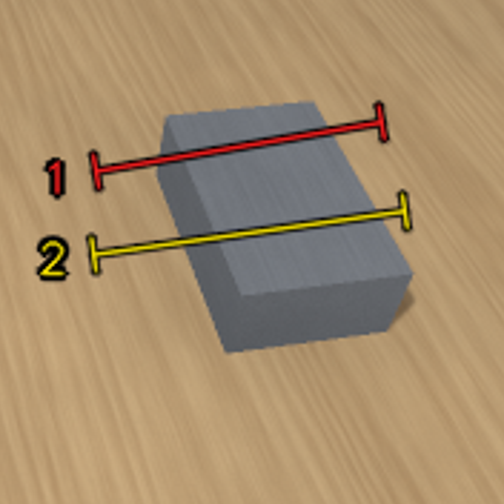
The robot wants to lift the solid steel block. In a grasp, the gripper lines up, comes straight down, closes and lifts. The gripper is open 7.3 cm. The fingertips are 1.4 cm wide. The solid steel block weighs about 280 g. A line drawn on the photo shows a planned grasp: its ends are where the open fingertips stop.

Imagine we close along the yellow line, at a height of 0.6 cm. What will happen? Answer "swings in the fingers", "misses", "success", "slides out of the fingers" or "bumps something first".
success
